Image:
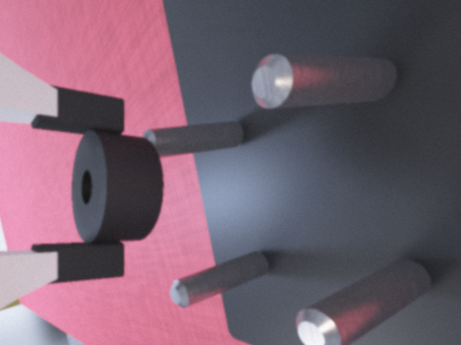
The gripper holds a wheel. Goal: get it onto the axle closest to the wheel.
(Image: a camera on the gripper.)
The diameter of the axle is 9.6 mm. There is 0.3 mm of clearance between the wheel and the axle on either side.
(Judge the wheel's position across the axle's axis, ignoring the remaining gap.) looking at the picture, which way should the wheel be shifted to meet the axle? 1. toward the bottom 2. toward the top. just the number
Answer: 2
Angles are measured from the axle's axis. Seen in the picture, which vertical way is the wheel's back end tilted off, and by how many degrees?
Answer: Up, 11.8°
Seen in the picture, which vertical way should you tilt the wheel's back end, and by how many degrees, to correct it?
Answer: Down, 11.8°
